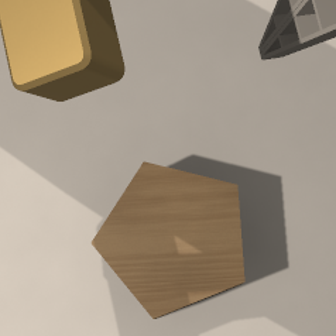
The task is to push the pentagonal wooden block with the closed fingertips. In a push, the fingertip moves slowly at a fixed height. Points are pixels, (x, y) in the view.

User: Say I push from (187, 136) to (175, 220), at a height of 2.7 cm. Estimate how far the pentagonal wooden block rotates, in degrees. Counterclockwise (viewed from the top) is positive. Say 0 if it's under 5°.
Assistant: 0
